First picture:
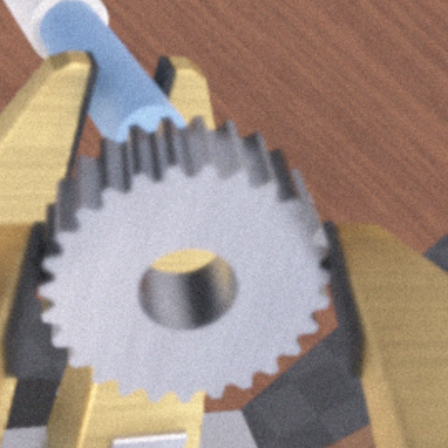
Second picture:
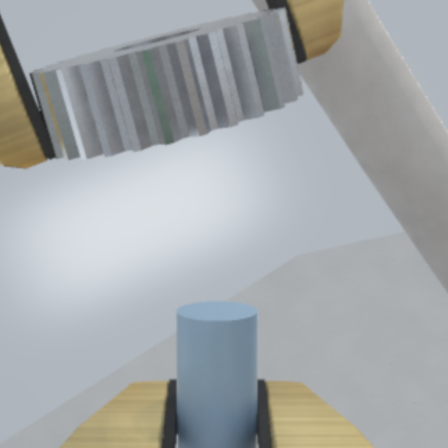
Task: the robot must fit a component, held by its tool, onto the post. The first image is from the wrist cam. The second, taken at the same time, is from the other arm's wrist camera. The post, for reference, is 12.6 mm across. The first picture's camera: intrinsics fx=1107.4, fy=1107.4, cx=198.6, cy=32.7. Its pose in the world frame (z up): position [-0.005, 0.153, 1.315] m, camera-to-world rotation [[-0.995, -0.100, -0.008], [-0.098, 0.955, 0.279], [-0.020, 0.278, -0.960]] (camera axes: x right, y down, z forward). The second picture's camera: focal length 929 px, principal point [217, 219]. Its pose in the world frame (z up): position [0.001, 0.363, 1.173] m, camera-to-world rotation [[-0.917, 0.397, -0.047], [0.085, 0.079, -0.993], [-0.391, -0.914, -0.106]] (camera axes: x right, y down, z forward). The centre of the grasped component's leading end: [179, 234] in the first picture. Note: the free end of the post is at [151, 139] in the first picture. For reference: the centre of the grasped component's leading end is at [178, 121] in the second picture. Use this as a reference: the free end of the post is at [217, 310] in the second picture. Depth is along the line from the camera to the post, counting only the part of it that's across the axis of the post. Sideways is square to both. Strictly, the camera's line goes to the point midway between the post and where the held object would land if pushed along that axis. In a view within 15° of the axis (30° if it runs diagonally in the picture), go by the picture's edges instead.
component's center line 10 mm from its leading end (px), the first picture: [186, 279]
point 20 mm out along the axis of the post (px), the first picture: [194, 199]
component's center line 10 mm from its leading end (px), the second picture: [161, 55]
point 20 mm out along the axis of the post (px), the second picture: [217, 181]
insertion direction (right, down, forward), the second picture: [0.00, 0.99, 0.15]
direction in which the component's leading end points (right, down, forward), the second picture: [0.24, 0.94, 0.24]
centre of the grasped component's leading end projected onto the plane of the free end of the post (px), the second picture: [179, 311]
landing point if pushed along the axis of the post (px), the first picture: [117, 142]
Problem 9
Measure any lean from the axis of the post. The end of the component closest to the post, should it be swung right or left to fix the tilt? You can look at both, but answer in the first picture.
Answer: It should be swung left.
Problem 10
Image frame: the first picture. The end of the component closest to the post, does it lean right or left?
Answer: It leans right.
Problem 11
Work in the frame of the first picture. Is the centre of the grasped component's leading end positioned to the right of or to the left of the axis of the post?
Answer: left
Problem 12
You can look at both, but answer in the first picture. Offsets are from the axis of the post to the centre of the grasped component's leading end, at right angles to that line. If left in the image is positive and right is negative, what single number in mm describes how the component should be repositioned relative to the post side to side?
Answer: -5 mm
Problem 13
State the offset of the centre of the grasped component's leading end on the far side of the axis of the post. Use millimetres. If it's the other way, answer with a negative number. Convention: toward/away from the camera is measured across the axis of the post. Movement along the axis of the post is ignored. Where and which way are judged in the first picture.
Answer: -3
